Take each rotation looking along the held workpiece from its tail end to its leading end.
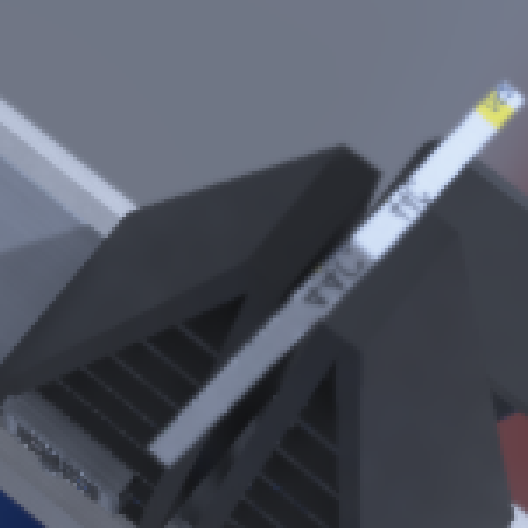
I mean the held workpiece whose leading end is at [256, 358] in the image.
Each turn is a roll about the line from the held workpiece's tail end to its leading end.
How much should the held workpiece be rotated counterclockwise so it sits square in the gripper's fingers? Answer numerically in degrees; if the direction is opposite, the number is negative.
-6
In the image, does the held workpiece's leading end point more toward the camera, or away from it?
toward
